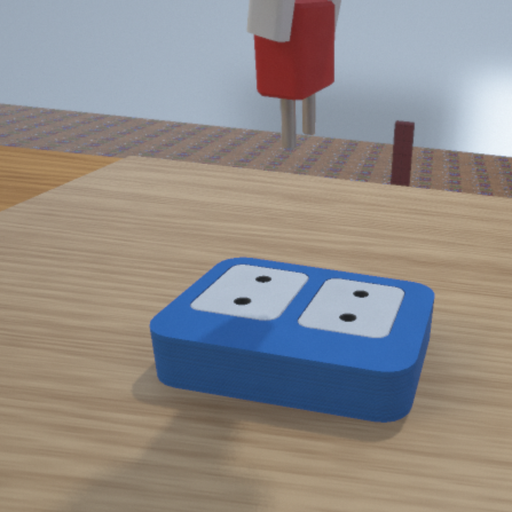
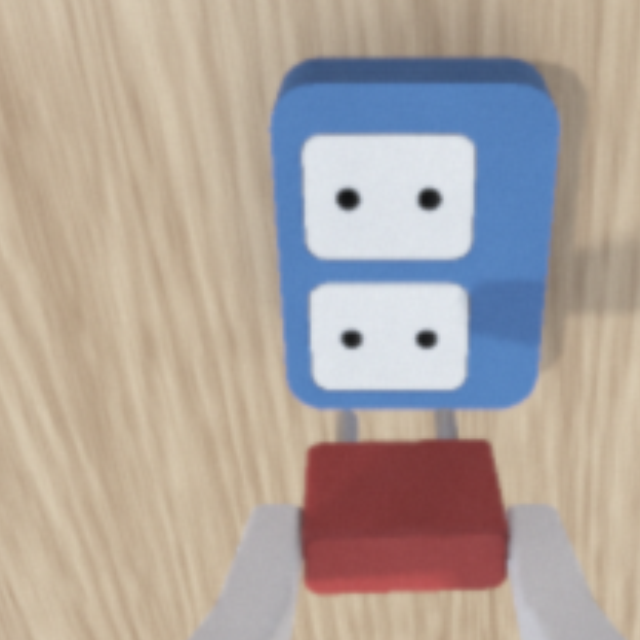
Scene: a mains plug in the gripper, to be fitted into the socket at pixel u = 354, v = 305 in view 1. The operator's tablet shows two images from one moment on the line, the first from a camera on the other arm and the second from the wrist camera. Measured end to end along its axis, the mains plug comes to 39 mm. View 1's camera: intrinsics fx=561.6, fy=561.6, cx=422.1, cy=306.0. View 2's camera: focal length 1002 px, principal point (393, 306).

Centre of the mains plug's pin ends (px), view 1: (299, 140)
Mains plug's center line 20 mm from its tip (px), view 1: (298, 73)
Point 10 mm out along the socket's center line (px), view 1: (355, 280)
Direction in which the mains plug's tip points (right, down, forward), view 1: [-0.09, 0.86, 0.51]
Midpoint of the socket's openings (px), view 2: (388, 199)
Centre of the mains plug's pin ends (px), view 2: (395, 416)
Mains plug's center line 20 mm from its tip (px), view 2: (400, 484)
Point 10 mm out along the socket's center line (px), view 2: (388, 218)
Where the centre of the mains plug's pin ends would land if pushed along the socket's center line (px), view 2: (395, 273)
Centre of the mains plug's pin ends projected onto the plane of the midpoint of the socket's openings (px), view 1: (301, 299)
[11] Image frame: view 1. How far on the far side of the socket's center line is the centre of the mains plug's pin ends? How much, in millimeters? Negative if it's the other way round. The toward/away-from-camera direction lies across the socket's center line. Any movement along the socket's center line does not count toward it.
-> +4.0
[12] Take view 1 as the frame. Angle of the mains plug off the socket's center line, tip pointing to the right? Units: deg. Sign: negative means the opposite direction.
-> +1
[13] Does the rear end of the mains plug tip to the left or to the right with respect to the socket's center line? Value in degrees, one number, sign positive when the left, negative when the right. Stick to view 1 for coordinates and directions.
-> +1
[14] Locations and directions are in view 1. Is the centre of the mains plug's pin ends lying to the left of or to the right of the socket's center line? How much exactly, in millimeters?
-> 19.4 mm left
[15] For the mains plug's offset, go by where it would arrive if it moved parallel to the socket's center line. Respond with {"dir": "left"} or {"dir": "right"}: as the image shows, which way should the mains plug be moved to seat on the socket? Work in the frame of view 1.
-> {"dir": "right"}
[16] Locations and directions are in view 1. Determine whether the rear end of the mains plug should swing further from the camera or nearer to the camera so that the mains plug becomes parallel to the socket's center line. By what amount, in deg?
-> 2 degrees further
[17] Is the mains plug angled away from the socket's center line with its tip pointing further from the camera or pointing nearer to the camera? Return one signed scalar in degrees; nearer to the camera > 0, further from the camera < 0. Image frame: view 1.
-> -2
